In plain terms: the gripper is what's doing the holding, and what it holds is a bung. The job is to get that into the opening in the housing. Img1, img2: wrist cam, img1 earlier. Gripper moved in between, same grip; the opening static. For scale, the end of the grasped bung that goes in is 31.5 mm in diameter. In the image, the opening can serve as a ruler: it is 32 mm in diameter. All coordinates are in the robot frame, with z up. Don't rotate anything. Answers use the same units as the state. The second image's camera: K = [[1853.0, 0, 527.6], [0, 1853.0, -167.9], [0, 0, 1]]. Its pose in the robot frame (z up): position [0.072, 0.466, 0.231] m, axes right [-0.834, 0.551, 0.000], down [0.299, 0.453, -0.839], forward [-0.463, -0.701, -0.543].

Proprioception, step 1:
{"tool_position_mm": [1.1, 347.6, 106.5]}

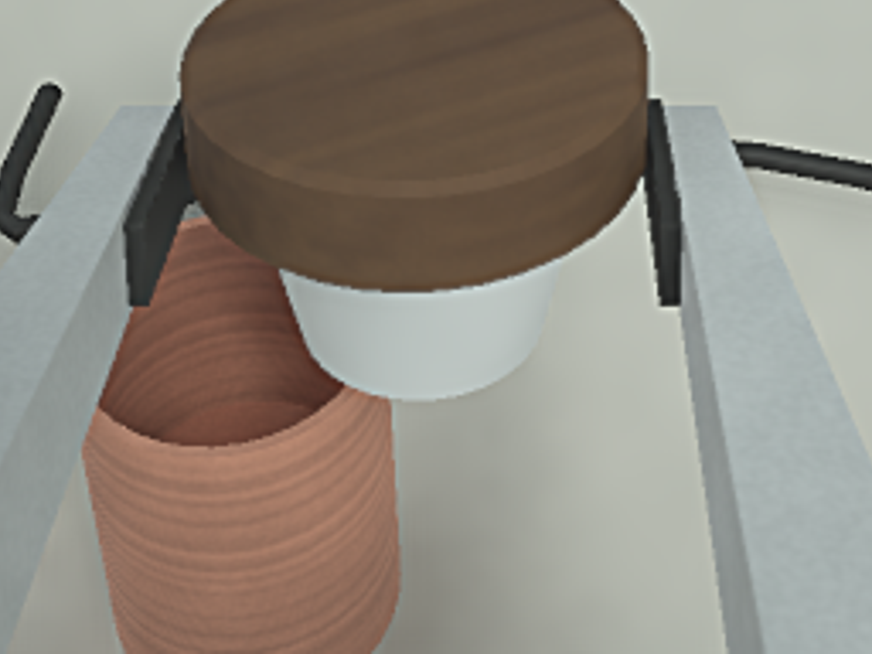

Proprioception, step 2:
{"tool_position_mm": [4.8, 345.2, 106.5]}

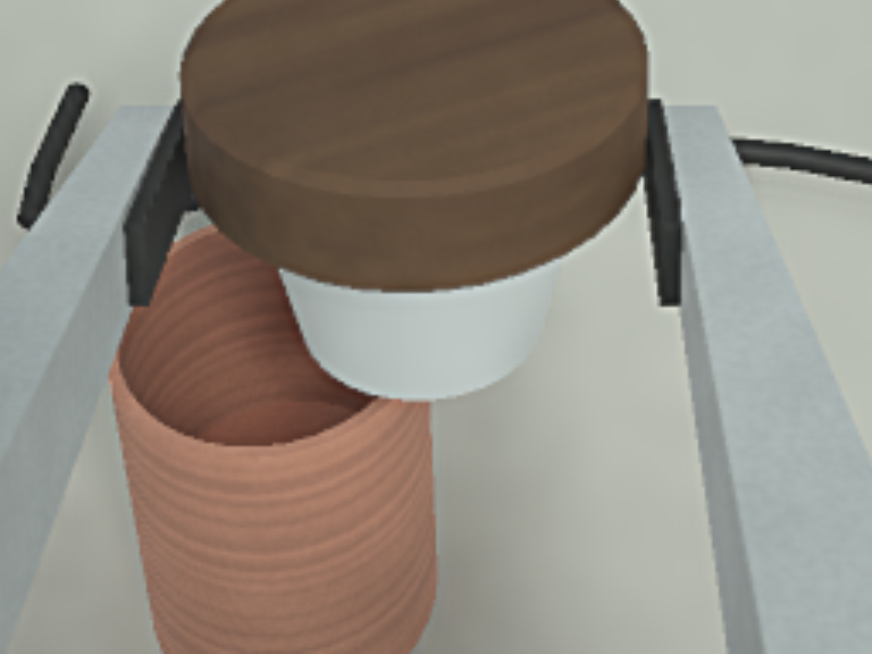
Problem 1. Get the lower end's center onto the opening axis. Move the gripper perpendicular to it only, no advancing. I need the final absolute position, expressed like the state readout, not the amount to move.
[15.2, 328.9, 106.5]
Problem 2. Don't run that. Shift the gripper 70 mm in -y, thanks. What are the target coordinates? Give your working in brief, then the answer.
Now at [4.8, 345.2, 106.5]
Move by [0.0, -70.0, 0.0]
x: 4.8 + 0.0 = 4.8
y: 345.2 - 70.0 = 275.2
z: 106.5 + 0.0 = 106.5
Answer: [4.8, 275.2, 106.5]
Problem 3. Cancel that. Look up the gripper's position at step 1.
[1.1, 347.6, 106.5]
